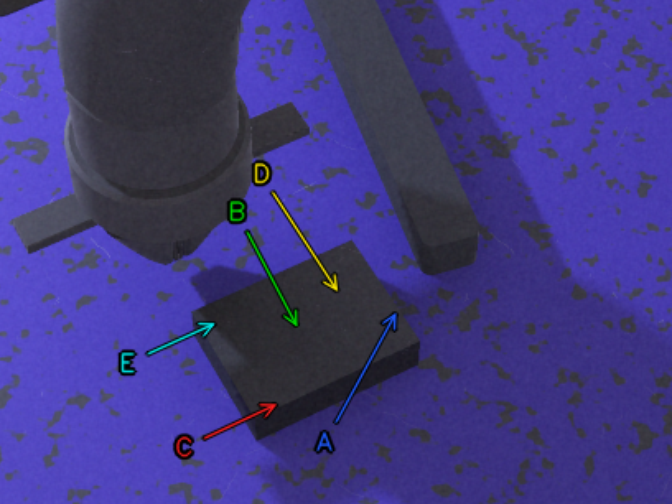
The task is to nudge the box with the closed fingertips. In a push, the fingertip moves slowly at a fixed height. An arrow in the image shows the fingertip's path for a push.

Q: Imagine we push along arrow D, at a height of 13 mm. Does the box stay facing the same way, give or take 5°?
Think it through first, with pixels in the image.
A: The push goes from (272, 192) to (336, 289).
In the image, it goes mostly down.
The center of mass is at (305, 338).
The push's line passes right of the center of mass.
Pushing down, right of the center of mass, turns it clockwise.
Answer: No
